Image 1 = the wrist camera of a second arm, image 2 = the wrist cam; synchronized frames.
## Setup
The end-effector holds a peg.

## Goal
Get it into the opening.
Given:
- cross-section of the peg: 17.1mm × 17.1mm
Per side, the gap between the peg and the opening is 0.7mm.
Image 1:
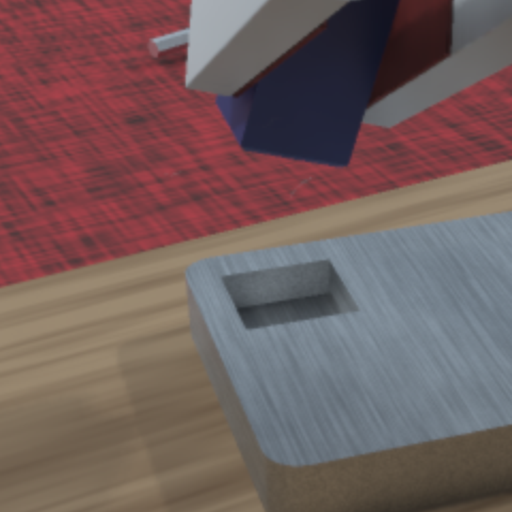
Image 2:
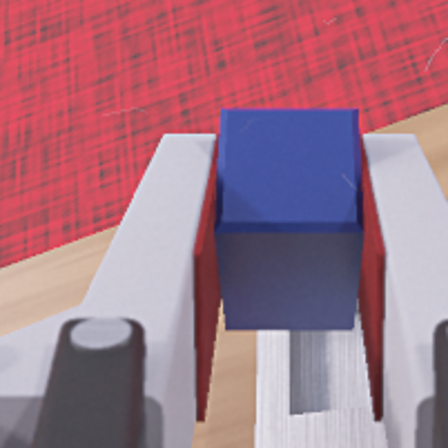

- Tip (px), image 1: [279, 139]
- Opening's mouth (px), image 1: [289, 293]
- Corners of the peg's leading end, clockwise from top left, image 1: [220, 111], [313, 128], [339, 167], [243, 150]
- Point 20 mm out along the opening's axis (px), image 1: [282, 180]
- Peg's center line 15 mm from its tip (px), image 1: [306, 47]
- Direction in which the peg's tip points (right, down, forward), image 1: [-0.33, 0.86, 0.39]
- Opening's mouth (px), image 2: [343, 350]
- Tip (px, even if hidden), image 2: [289, 274]
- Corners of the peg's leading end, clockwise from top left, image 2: [236, 225], [342, 225], [345, 326], [232, 326]
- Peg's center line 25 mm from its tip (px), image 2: [289, 181]
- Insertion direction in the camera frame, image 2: [0.32, 0.62, 0.72]
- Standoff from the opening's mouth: 26.9 mm
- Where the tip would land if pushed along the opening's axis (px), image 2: [343, 348]
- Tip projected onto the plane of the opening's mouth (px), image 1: [288, 292]
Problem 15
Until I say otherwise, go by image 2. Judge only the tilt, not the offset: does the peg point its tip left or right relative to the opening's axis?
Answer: Left
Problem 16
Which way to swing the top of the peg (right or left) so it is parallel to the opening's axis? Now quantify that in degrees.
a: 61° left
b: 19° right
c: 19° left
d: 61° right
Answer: c
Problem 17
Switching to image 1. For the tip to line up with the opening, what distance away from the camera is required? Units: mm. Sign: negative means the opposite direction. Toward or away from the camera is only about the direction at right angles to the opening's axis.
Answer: -0.3
